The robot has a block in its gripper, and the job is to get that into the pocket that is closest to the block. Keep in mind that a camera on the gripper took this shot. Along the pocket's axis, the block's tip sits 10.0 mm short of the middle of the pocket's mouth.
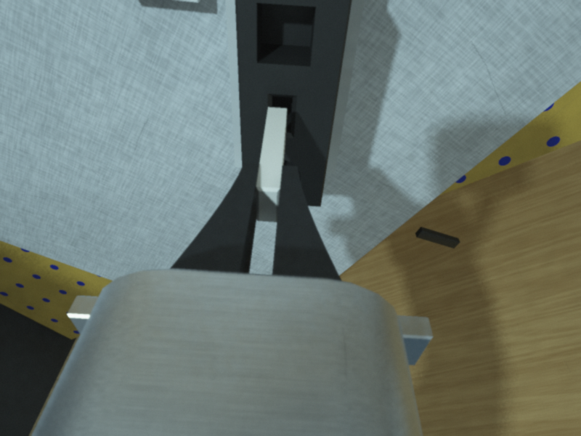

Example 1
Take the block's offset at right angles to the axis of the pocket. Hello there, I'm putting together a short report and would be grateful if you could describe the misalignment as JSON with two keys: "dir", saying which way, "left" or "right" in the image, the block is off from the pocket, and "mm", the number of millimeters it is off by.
{"dir": "left", "mm": 2}
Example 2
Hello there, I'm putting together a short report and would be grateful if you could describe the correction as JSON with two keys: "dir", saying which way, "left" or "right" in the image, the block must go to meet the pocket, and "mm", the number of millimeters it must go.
{"dir": "right", "mm": 2}
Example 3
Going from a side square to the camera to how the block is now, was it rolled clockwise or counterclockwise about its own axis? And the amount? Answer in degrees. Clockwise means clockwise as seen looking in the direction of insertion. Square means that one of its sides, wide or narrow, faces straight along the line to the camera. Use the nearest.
counterclockwise, 4 deg
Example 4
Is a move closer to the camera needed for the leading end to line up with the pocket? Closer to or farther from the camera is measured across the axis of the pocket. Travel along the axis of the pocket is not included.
no
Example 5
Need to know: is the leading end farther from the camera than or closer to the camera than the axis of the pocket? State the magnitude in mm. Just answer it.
closer, 2 mm
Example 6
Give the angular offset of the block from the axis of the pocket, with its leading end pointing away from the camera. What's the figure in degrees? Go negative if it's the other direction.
-3
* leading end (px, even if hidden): (277, 123)
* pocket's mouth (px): (281, 117)
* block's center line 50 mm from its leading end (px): (268, 200)
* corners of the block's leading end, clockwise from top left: (270, 108), (284, 109), (283, 138), (270, 137)
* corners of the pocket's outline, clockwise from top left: (271, 97), (292, 99), (290, 134), (270, 133)
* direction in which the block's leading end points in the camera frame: [0.04, -0.73, 0.68]
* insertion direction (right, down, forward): [0.04, -0.69, 0.72]
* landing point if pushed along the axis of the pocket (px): (278, 113)
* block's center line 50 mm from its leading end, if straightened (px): (268, 194)
